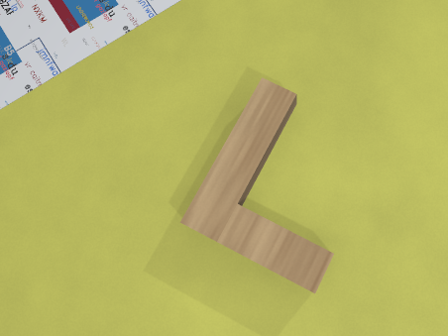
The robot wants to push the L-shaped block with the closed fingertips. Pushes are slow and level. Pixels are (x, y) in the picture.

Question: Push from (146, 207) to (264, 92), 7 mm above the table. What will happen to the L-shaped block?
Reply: It slides, and turns clockwise by about 10° (seen from above).
